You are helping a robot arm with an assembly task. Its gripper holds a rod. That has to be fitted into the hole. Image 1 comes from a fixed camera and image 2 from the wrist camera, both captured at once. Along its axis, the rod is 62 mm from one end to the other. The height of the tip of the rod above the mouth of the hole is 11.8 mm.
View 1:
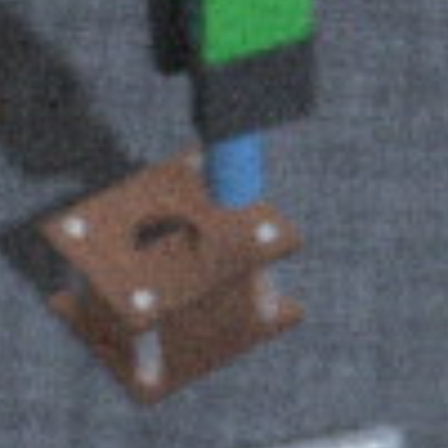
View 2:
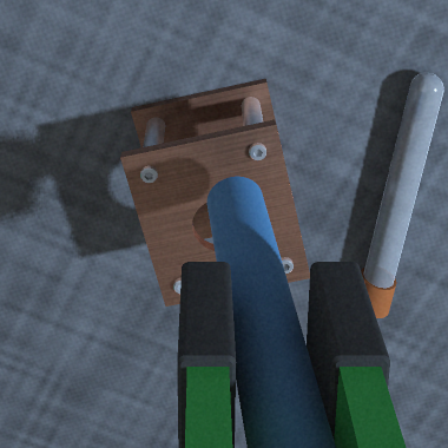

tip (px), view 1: (232, 185)
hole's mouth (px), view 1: (165, 238)
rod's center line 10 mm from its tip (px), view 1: (230, 155)
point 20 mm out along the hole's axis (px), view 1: (161, 171)
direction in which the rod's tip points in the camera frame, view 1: [0.09, 0.60, 0.79]
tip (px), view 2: (234, 200)
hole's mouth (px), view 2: (223, 225)
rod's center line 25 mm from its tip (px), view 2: (254, 286)
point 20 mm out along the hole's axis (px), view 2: (225, 283)
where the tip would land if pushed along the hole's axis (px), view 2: (232, 170)
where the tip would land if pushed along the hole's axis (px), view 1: (233, 224)
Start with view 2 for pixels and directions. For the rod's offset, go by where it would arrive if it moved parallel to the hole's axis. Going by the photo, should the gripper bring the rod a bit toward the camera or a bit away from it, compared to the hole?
A bit away from the camera, 15 mm.
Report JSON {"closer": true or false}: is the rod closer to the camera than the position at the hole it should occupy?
{"closer": true}
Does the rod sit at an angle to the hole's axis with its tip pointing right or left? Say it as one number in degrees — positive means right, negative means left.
-5
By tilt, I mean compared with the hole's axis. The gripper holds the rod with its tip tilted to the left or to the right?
The tip is tilted to the left.
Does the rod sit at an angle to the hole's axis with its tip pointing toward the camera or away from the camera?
toward
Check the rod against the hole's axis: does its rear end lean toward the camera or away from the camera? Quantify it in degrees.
4° away
